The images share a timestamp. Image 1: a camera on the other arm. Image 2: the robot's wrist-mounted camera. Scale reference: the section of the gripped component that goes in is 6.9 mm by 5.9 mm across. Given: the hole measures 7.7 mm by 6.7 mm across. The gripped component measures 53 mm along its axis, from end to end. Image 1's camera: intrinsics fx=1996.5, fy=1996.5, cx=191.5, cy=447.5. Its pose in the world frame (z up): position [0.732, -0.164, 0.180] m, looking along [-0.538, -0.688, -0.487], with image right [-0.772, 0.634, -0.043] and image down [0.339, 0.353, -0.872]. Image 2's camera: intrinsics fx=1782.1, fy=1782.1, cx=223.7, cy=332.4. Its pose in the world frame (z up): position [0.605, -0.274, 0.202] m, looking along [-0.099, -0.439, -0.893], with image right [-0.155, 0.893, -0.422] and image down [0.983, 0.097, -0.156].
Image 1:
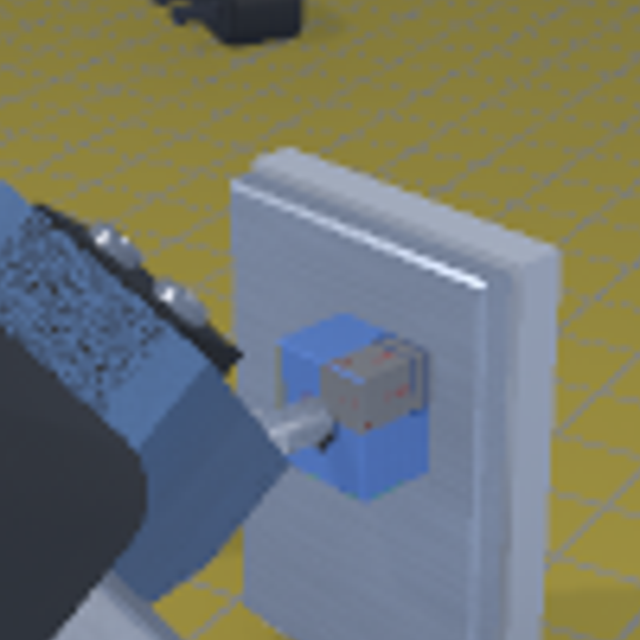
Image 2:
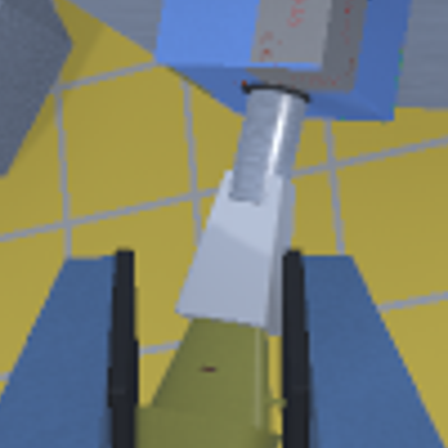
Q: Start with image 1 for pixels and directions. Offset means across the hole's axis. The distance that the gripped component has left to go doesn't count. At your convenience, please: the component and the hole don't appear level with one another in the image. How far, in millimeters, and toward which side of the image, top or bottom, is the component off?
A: Toward the top, 0.8 mm
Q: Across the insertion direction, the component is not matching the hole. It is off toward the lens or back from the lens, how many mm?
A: Toward the lens, 2.0 mm.
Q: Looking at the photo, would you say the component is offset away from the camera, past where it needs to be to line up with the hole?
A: No
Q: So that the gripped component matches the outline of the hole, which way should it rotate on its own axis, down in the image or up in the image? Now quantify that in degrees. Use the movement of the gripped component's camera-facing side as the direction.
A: Can't tell exactly from this view: somewhere between 9° up and 22° down. I'd look again from closer, or from another side.
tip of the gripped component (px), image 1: (319, 416)
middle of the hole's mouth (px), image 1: (318, 422)
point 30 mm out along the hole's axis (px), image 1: (155, 495)
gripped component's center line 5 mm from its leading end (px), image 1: (292, 426)
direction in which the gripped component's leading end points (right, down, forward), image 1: [0.80, -0.29, 0.53]
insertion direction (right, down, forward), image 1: [0.77, -0.34, 0.54]
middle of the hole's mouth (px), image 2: (276, 93)
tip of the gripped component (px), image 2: (278, 98)
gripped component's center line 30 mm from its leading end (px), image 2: (215, 391)
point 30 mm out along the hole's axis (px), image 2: (230, 386)
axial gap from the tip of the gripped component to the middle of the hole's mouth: 1.0 mm
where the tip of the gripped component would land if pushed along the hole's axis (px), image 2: (279, 89)
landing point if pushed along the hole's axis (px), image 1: (324, 413)
